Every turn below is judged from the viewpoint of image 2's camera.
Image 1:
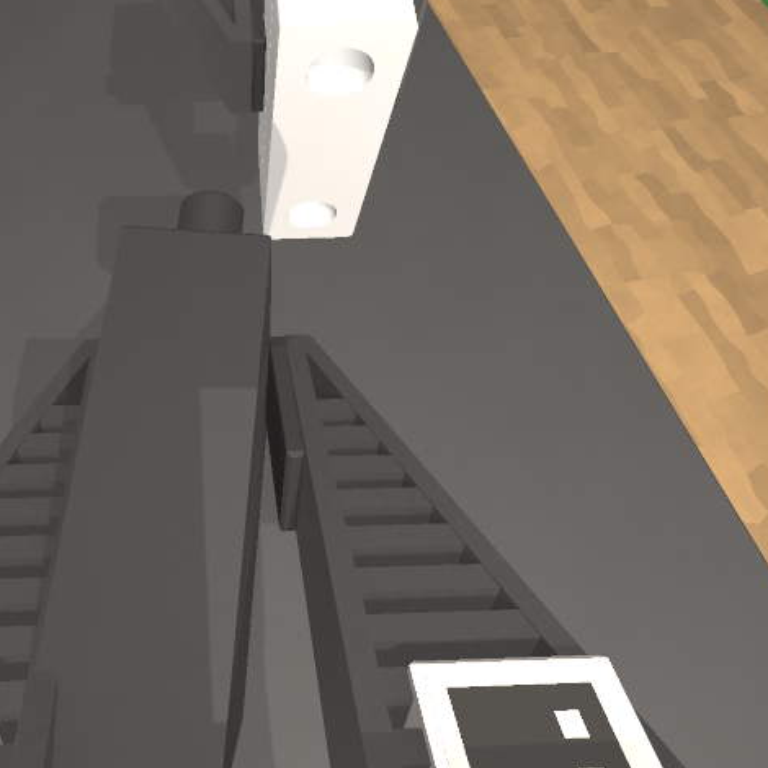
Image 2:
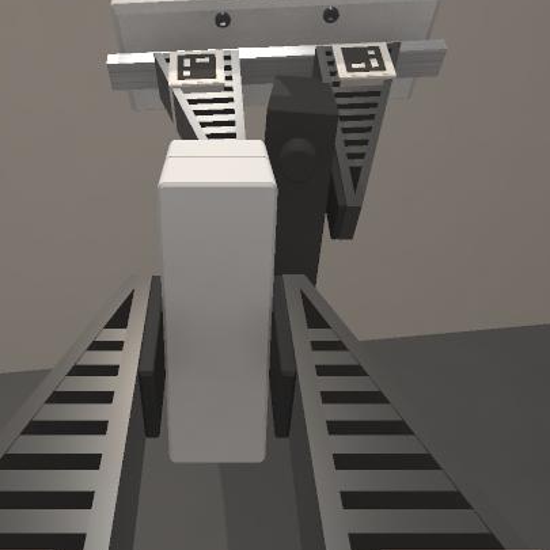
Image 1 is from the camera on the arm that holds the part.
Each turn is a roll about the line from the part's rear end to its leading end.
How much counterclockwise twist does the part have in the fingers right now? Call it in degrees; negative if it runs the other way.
-5
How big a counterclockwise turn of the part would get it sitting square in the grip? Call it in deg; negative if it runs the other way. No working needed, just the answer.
+5
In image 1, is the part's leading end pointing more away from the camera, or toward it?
away
